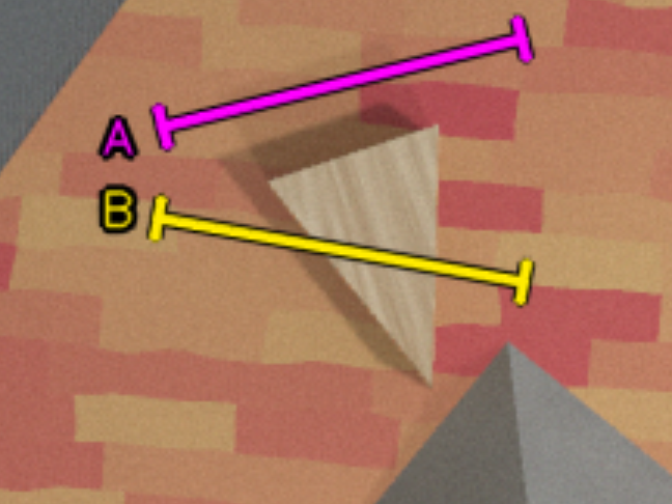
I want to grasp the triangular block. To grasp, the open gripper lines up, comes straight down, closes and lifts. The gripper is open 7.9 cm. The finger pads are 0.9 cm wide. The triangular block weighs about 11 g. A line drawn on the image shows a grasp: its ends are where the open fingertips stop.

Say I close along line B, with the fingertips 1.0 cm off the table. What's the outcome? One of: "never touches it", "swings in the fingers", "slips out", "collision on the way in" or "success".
success
